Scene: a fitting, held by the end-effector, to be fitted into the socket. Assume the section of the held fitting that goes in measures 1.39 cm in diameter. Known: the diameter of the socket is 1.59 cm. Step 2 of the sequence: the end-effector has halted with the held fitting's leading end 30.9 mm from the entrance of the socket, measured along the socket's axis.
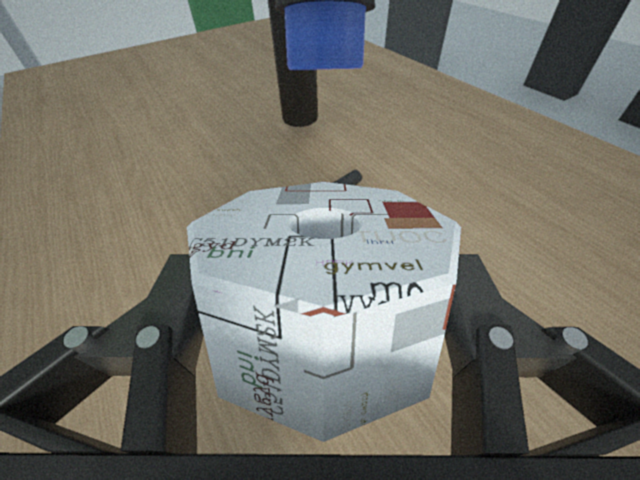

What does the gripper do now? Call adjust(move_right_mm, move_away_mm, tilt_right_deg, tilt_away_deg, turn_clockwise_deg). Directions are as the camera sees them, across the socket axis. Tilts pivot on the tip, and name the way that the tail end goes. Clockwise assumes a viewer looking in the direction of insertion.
adjust(0.0, -0.3, 0, 0, 0)
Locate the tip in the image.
(325, 68)
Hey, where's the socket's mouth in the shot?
(325, 221)
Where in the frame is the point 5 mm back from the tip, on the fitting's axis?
(325, 37)
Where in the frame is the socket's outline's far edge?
(325, 208)
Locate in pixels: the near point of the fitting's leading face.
(325, 68)
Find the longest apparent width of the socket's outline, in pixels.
69 px
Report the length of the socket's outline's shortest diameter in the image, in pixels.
29 px
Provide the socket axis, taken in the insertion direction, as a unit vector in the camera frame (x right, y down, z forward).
[0.01, 0.89, 0.46]
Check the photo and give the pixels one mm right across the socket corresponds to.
4.4
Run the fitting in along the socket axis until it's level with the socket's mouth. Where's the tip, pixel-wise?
(325, 221)
